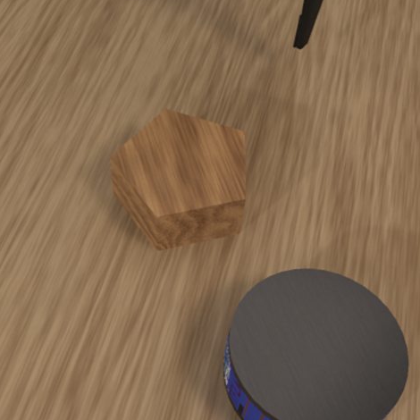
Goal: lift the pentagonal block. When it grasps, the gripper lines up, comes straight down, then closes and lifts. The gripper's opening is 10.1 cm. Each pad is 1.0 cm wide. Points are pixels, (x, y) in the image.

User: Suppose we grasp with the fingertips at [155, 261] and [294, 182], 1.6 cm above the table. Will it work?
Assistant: No
